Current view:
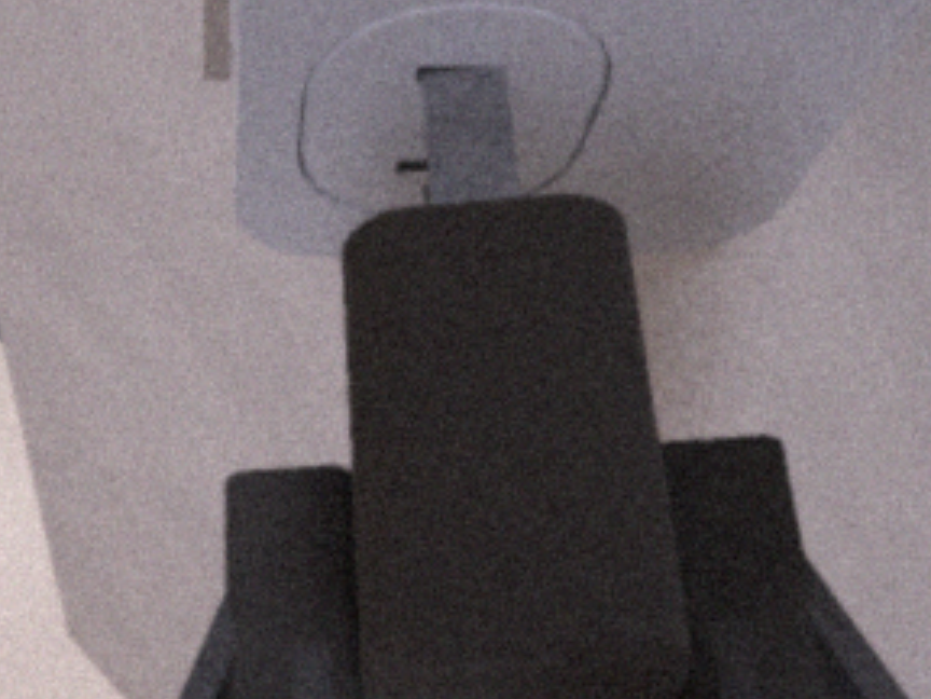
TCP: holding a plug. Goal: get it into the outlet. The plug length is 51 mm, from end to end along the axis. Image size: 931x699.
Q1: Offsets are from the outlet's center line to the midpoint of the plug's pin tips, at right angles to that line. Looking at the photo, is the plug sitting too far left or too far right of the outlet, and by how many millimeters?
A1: Too far right, 1 mm
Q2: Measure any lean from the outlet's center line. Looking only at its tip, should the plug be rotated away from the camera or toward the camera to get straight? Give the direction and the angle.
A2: Toward the camera, 9°
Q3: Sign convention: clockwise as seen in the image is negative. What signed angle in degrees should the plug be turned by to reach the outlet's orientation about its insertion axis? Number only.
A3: -8
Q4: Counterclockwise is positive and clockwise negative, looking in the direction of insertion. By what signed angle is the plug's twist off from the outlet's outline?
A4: +8°
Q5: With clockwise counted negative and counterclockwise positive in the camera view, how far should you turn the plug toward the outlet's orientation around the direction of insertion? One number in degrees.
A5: -8°
